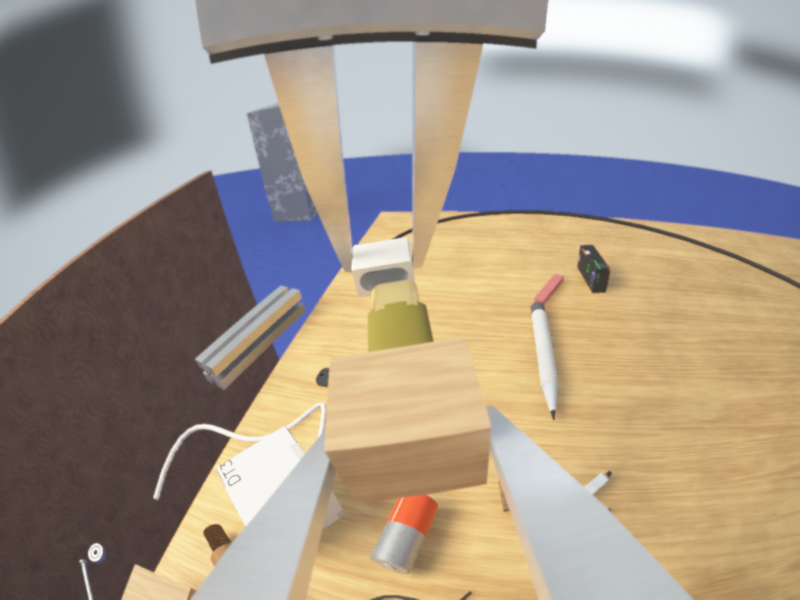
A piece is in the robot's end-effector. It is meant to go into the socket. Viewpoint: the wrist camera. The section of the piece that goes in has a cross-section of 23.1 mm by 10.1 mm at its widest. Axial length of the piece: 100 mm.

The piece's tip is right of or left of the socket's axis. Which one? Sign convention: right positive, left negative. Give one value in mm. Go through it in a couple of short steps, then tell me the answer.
Tip at [394, 289], socket at [384, 279]
Gap along the axis ≈ 8.6 mm
Pushed straight in, it lands at [393, 280]
Its miss has a component of 9.3 px right
Scale that way ≈ 1.92 px/mm
Offset = 9.3 / 1.92 = 4.8 mm
Final answer: 4.8

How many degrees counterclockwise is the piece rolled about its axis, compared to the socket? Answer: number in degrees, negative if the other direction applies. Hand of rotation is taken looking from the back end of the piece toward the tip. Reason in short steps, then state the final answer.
Across its tip, its midline runs from [373, 293] to [415, 286]
Matched to the socket, that would run from [373, 293] to [415, 286]
So it's rolled about 0°
Final answer: 0

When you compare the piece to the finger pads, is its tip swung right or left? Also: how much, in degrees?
1° left

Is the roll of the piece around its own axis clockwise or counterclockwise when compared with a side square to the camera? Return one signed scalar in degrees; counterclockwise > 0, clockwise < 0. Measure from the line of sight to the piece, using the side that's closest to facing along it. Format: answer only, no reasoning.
4
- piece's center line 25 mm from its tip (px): [398, 321]
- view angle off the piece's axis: 36°
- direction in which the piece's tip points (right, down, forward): [-0.07, -0.60, 0.80]
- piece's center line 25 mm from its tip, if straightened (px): [397, 322]
